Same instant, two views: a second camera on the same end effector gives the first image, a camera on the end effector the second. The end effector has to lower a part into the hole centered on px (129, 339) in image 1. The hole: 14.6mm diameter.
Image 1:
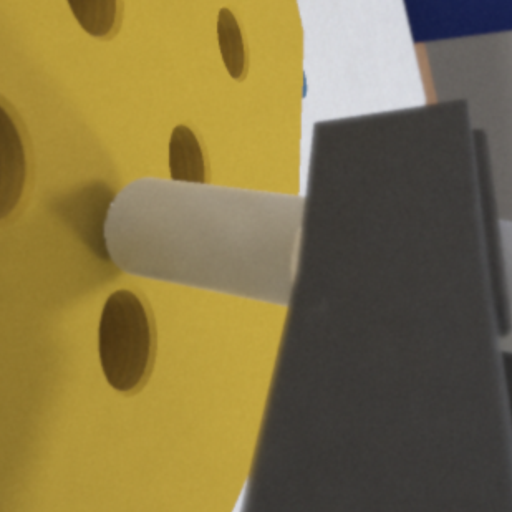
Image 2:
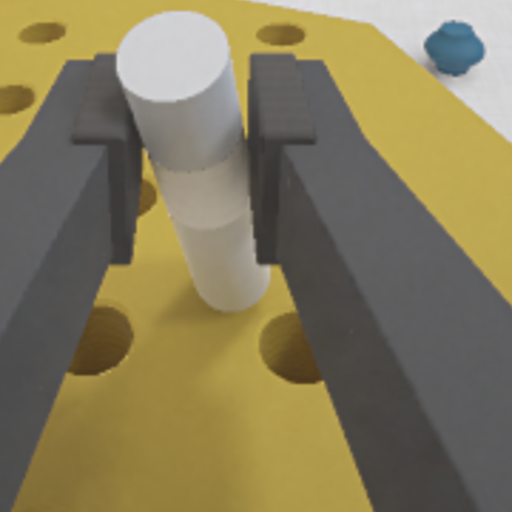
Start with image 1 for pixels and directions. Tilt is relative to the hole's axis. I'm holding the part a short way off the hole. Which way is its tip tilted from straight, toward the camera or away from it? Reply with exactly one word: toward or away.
away
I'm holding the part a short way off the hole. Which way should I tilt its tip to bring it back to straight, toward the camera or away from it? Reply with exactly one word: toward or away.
toward
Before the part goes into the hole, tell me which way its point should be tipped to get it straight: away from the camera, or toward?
Toward
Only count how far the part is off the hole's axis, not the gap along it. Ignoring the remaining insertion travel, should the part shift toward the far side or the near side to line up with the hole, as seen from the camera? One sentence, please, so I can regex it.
It should shift toward the far side.
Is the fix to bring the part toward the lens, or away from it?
Away from the lens, 2.0 mm.
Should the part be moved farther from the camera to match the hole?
Yes
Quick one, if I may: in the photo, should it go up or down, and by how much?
Down, 16.1 mm
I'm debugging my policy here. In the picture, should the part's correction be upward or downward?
Downward
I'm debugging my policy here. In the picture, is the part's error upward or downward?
Upward
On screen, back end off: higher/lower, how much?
Lower, 12°
